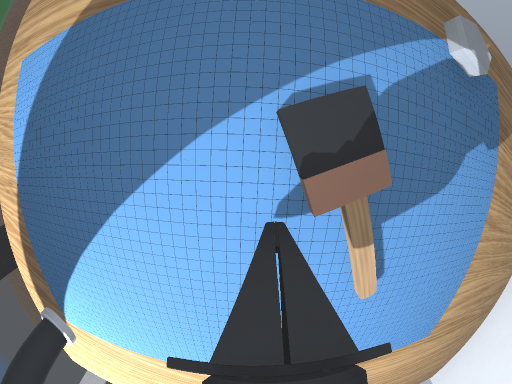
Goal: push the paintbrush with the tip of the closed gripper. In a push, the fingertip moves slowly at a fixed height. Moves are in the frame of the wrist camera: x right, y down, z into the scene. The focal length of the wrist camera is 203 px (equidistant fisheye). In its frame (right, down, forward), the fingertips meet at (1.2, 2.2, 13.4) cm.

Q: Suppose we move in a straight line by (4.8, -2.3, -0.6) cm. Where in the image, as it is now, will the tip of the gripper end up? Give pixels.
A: (345, 189)

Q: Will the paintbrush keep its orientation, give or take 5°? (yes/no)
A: yes

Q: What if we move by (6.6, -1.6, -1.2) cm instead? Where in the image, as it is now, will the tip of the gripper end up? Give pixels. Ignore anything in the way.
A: (371, 200)
